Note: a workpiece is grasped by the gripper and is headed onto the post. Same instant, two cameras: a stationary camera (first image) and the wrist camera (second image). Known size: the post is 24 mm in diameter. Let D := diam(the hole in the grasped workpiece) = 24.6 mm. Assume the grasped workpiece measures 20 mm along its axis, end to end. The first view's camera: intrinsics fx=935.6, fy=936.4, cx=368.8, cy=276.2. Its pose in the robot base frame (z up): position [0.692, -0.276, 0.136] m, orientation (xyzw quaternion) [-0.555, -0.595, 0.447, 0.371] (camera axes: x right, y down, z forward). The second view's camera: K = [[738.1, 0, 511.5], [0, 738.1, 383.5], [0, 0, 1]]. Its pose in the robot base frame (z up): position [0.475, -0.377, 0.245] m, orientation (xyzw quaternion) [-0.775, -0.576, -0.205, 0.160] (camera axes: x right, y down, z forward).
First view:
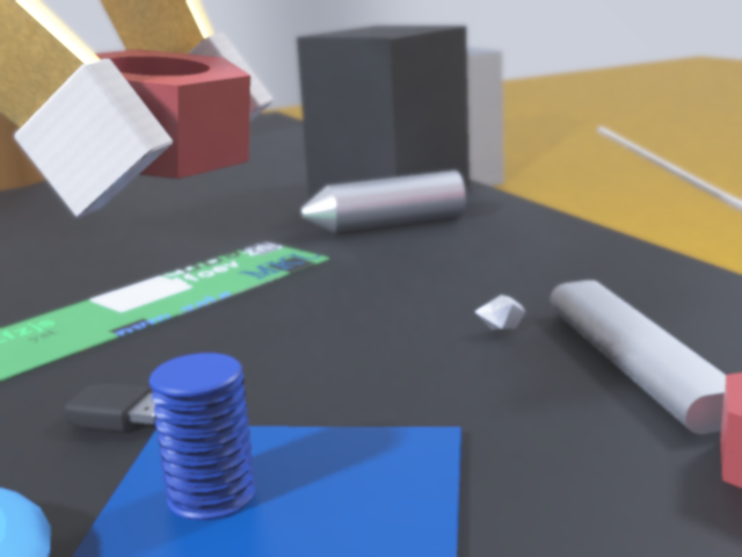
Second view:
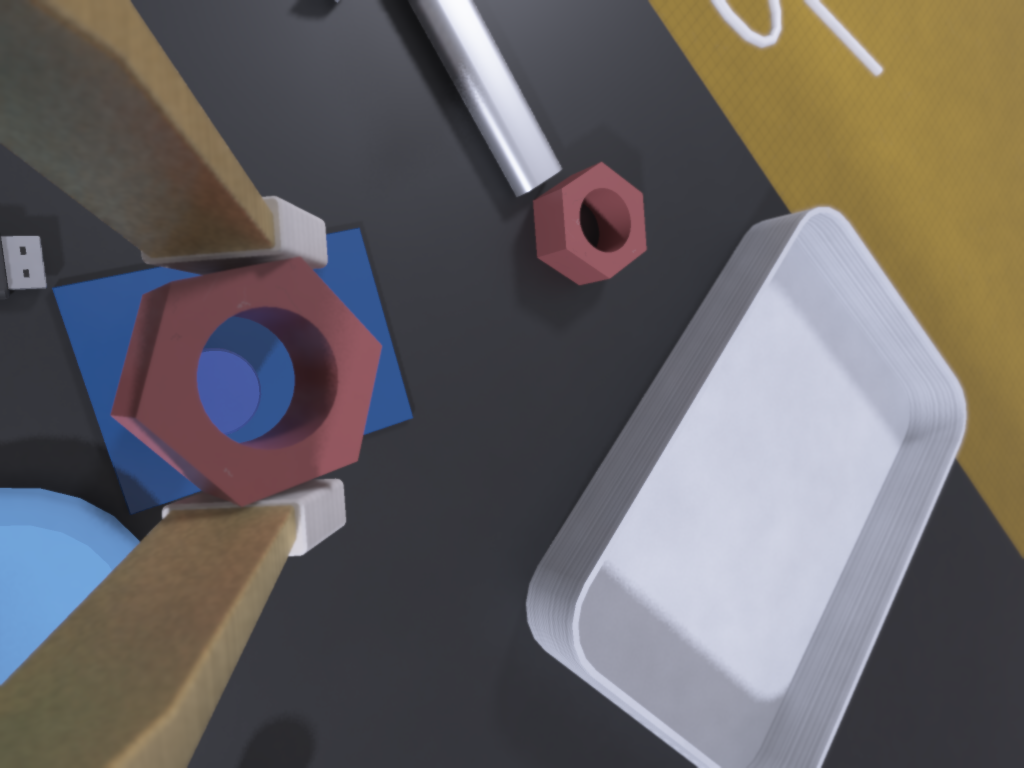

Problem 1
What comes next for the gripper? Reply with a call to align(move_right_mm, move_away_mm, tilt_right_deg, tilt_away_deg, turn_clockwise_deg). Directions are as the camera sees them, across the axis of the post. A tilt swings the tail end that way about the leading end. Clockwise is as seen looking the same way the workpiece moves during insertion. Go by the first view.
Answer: align(2.7, -4.8, -7, 5, 0)
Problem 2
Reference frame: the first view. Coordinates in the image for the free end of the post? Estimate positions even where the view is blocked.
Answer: (195, 370)
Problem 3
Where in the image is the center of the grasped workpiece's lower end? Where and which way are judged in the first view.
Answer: (156, 152)
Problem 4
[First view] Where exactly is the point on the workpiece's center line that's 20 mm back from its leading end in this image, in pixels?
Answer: (155, 67)
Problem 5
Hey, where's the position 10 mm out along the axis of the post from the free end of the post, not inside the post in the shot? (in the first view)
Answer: (191, 334)
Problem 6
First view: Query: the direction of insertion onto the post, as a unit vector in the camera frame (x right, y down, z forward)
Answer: [0.06, 0.94, 0.32]
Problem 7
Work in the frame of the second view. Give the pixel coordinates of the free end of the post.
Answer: (216, 392)
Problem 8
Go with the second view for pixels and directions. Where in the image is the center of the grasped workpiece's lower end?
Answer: (233, 379)
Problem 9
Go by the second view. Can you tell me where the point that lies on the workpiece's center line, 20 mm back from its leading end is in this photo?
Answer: (271, 378)
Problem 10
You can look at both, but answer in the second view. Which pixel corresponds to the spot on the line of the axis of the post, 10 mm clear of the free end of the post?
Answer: (222, 392)
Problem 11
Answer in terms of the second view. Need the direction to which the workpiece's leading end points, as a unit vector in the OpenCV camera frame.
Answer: [-0.62, 0.01, 0.78]
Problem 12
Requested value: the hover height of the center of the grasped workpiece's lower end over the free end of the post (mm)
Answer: 55.0 mm
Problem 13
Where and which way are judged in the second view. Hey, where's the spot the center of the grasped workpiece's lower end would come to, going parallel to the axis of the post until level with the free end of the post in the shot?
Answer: (195, 383)
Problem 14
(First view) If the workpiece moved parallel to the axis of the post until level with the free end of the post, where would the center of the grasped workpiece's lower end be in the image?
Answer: (184, 364)
